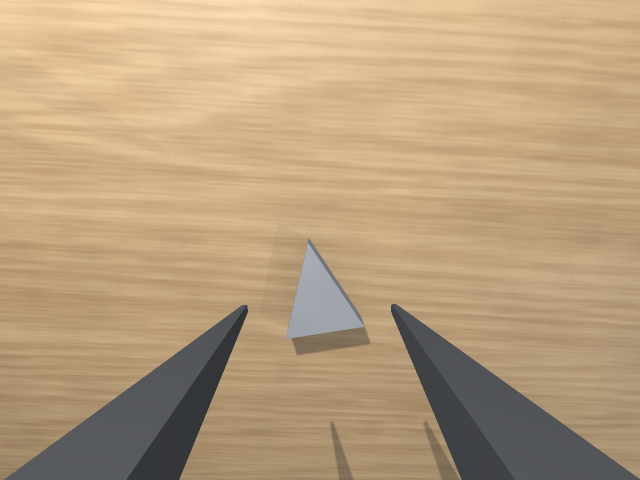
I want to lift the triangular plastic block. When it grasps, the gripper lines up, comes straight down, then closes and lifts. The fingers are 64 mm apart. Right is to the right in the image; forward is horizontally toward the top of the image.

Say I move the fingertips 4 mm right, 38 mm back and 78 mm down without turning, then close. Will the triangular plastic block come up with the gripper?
Yes
